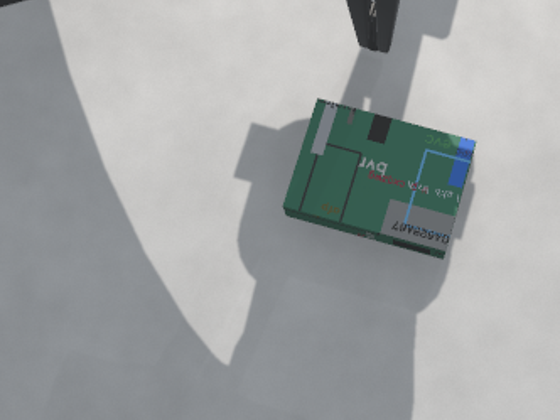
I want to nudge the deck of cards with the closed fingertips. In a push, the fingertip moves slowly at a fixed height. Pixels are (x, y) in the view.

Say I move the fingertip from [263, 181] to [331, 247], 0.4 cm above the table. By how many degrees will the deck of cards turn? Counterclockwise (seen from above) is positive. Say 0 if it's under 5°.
35
